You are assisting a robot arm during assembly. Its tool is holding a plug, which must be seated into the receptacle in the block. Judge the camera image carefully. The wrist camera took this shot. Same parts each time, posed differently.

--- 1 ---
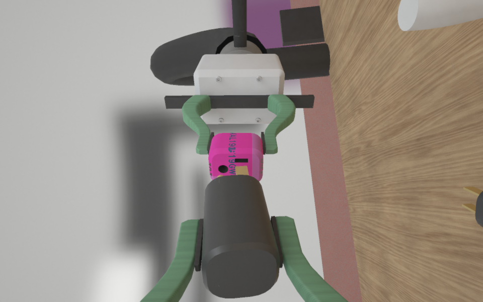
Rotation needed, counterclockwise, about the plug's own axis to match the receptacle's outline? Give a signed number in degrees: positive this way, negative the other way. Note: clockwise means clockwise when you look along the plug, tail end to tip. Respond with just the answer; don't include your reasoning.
0
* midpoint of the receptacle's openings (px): (233, 169)
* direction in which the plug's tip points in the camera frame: [-0.09, -0.48, 0.87]

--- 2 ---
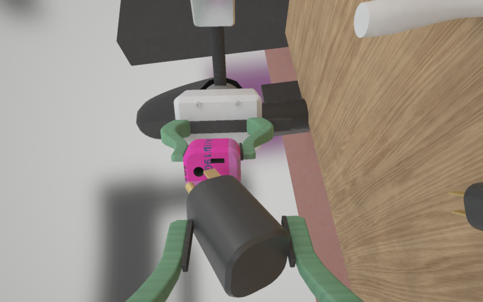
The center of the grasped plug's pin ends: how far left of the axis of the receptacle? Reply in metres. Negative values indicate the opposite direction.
0.0036
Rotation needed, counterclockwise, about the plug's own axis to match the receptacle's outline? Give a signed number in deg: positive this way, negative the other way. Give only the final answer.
2
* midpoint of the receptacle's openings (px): (209, 171)
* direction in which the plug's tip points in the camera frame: [-0.49, -0.41, 0.77]

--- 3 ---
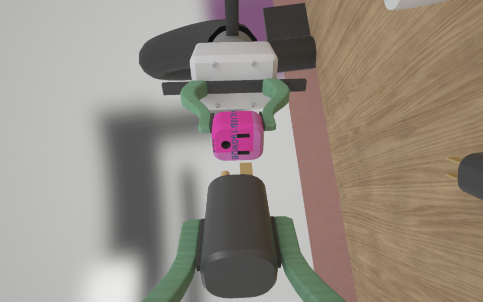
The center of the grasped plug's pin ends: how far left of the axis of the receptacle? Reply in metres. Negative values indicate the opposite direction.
0.0000
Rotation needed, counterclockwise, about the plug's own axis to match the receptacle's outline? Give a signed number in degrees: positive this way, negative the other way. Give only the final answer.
0
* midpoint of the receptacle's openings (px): (235, 144)
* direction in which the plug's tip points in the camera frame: [-0.04, -0.55, 0.83]

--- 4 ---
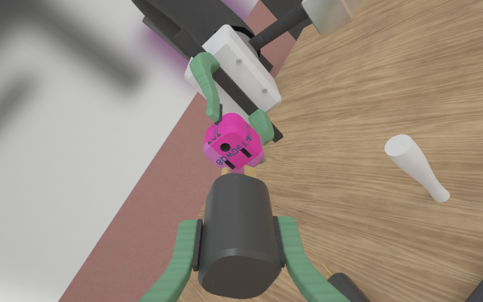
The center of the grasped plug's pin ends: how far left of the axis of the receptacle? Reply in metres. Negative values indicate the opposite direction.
-0.0020
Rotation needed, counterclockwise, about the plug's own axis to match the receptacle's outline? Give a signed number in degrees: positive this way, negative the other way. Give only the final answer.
-27
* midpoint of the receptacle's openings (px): (232, 153)
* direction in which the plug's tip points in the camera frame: [-0.04, -0.55, 0.83]

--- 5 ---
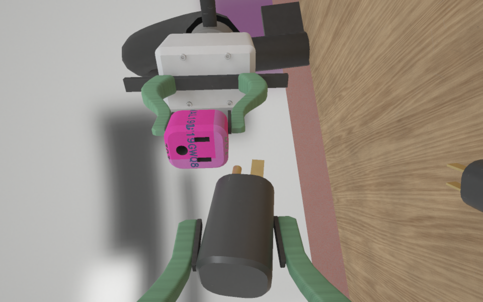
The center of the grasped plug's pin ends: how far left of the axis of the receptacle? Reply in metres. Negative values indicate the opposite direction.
-0.0294
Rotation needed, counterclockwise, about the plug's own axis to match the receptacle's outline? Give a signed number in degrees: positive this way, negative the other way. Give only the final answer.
0
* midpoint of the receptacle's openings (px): (193, 150)
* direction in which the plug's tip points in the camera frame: [0.11, -0.63, 0.77]

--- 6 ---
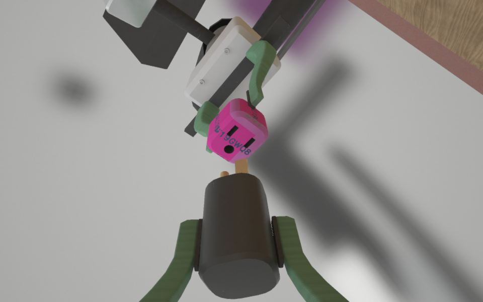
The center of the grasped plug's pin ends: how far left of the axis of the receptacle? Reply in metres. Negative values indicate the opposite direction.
0.0006
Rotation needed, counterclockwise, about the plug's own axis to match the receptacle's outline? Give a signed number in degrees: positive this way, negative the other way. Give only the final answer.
33
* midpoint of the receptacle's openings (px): (235, 142)
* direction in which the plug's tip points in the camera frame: [-0.05, -0.59, 0.81]

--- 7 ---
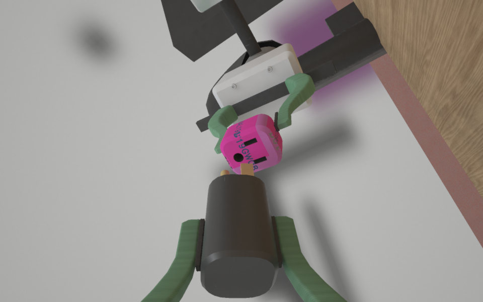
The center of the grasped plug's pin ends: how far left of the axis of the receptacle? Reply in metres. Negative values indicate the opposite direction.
0.0032
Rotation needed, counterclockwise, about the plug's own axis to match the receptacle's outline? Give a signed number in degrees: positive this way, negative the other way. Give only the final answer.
32
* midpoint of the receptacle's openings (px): (247, 154)
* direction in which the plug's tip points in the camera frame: [-0.04, -0.55, 0.83]

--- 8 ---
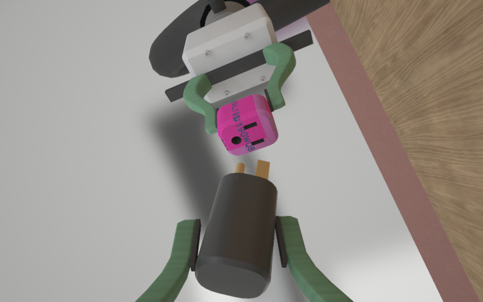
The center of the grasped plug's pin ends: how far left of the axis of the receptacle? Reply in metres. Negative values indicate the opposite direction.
-0.0008
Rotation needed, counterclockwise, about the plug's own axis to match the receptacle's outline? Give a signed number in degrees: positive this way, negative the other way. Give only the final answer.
30
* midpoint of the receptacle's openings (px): (245, 137)
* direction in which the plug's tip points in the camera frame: [0.16, -0.65, 0.75]
